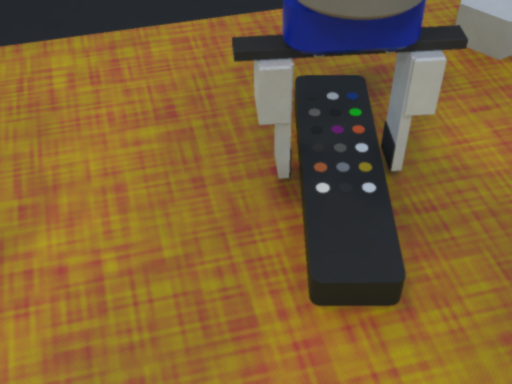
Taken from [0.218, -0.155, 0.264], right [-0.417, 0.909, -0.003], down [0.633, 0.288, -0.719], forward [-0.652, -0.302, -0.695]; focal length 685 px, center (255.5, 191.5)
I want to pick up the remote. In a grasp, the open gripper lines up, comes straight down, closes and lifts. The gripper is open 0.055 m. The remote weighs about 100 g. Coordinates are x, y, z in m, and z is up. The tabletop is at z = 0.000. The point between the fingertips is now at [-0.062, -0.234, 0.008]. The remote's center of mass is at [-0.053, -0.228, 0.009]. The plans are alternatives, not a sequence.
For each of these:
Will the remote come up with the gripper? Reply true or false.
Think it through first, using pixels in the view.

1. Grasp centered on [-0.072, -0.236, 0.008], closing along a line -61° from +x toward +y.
Open fingertips: [291, 154] and [386, 148]
Their height above the table: 0.008 m
Way in: clear.
The fingers overlap it by 0.009 m from their tips.
Width at the pads: 0.044 m
Once gripped, the pads press on it about 5° from head-on.
Weight: about 100 g
Center of mass: [340, 174], 0.020 m horizontally from the middle of where it's gripped
The pads can hold that.
Answer: true

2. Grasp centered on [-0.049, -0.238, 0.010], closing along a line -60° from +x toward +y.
Open fingertips: [272, 175] and [372, 168]
Their height above the table: 0.010 m
Way in: a finger hits the remote at [379, 172].
Answer: false

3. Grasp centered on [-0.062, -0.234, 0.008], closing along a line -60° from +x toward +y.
Open fingertips: [288, 165] and [385, 158]
Their height above the table: 0.008 m
Way in: clear.
The fingers overlap it by 0.009 m from their tips.
Width at the pads: 0.044 m
Once gripped, the pads press on it about 5° from head-on.
Weight: about 100 g
Center of mass: [340, 174], 0.011 m horizontally from the middle of where it's gripped
The pads can hold that.
Answer: true

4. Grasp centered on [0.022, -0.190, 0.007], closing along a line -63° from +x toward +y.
Open fingertips: [305, 302] and [423, 297]
Their height above the table: 0.007 m
Way in: clear.
The fingers overlap it by 0.010 m from their tips.
Width at the pads: 0.043 m
Once gripped, the pads press on it head-on.
Weight: about 100 g
Center of mass: [340, 174], 0.080 m horizontally from the middle of where it's gripped
The pads can hold that.
Answer: true

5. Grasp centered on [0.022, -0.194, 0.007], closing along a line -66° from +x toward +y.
Open fingertips: [298, 297] and [416, 297]
Their height above the table: 0.007 m
Way in: clear.
The fingers overlap it by 0.010 m from their tips.
Width at the pads: 0.043 m
Once gripped, the pads press on it head-on.
Weight: about 100 g
Center of mass: [340, 174], 0.079 m horizontally from the middle of where it's gripped
The pads can hold that.
Answer: true
